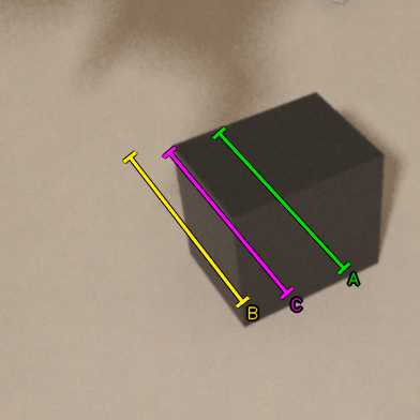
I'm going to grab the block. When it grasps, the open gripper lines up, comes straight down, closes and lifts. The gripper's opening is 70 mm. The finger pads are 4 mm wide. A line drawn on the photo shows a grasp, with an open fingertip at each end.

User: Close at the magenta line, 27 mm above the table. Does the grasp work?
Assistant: Yes.
